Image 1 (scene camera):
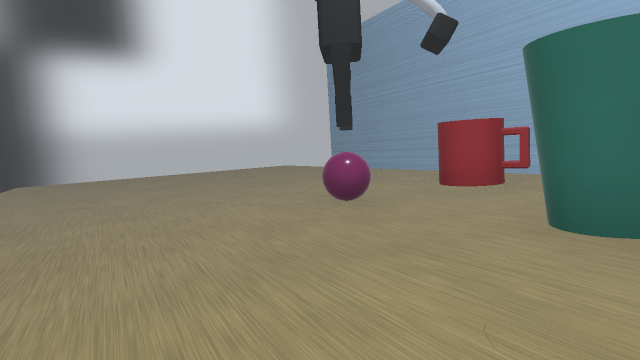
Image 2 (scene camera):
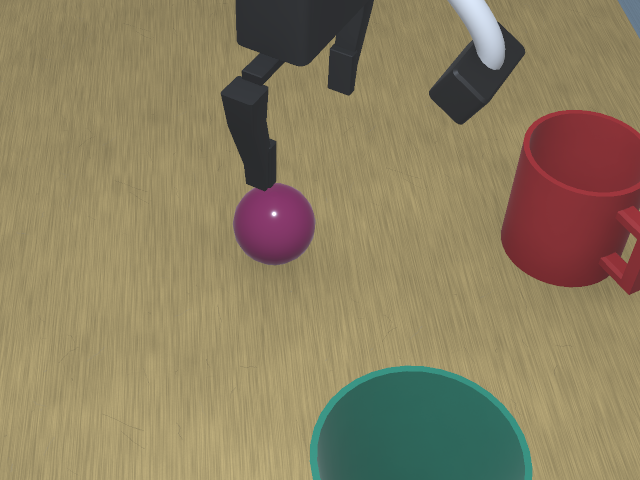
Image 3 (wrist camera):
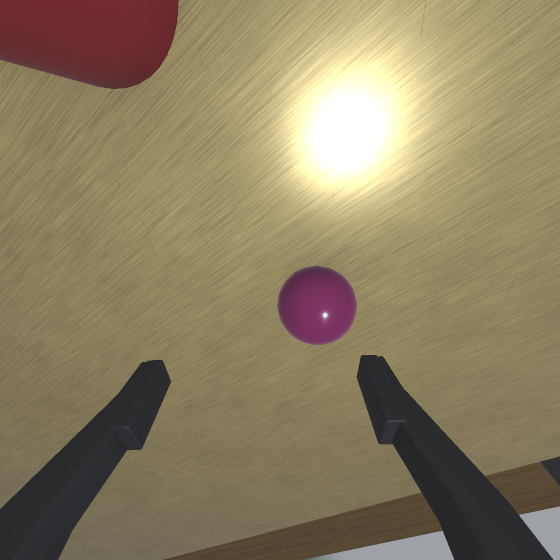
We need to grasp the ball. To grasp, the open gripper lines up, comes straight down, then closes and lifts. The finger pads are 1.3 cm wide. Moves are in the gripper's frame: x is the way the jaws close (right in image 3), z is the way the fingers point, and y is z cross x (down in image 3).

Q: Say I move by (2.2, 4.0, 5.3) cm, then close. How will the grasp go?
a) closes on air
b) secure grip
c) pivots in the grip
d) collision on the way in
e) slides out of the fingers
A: a

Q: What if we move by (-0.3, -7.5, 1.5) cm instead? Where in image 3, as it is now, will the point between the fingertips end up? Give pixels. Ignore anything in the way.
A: (244, 197)

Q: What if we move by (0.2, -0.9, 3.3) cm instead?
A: (268, 310)

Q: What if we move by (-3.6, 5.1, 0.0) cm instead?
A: (206, 429)

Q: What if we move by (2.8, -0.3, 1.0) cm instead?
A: (320, 346)

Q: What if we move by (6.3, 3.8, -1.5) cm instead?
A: (393, 443)

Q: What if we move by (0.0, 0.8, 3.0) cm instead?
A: (266, 336)

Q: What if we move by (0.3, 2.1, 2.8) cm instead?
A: (272, 353)
